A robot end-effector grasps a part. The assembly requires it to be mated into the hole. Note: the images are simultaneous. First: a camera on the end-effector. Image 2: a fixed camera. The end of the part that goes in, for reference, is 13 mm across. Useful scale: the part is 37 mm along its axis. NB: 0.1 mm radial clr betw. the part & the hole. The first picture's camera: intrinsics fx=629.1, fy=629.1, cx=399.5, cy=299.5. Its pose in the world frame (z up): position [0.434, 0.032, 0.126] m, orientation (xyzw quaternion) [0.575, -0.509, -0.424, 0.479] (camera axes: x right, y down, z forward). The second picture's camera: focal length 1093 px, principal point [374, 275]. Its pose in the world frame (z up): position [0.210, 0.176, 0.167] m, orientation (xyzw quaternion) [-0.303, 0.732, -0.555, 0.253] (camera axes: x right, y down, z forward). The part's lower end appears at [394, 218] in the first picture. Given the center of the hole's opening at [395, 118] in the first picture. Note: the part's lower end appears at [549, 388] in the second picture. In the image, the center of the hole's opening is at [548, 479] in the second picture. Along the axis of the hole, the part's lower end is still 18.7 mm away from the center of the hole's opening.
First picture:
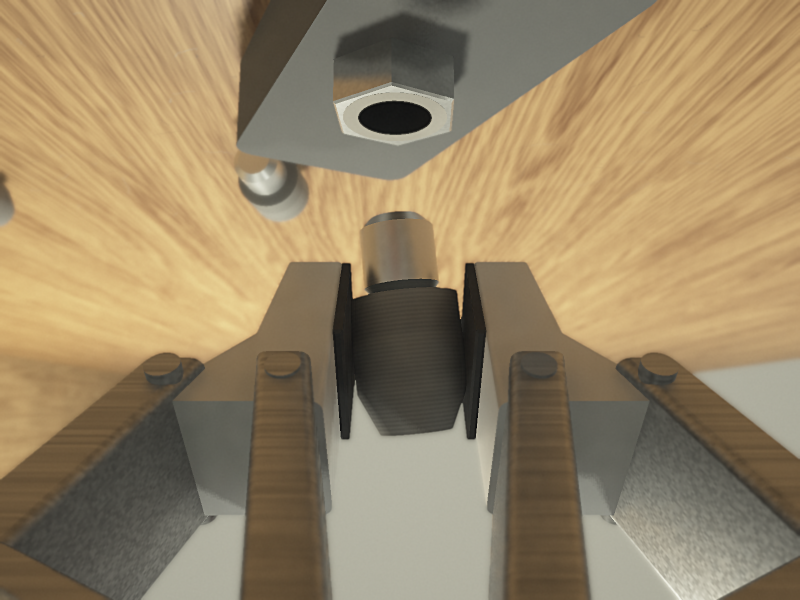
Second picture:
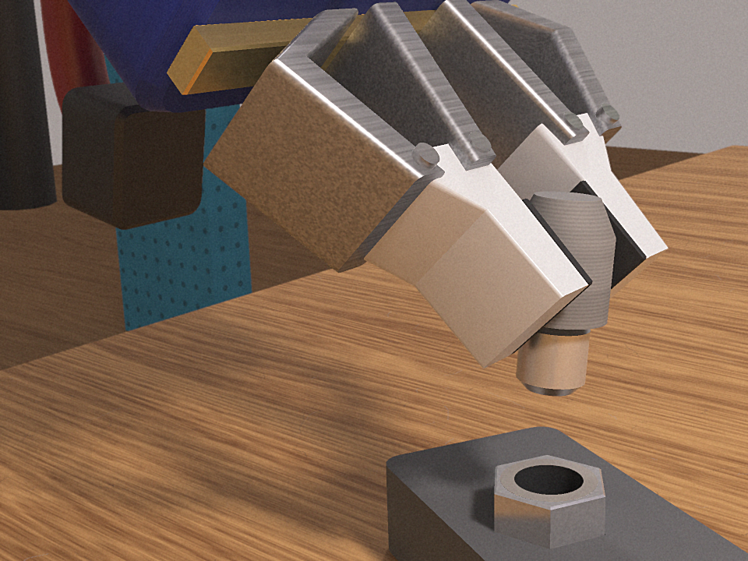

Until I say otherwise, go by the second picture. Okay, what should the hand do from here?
Swing the part's tail end 5° left and 4° closer to the camera, pivoting on its tip. Then guide it straight in.
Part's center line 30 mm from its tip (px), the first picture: [412, 391]
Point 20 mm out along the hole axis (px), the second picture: [549, 382]
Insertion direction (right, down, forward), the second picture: [0.03, 0.97, 0.26]
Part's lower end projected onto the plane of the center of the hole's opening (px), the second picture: [548, 479]
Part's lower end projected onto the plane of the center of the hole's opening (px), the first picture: [395, 118]

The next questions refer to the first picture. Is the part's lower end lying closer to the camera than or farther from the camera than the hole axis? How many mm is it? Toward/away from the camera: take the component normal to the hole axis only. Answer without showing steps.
0.0 mm
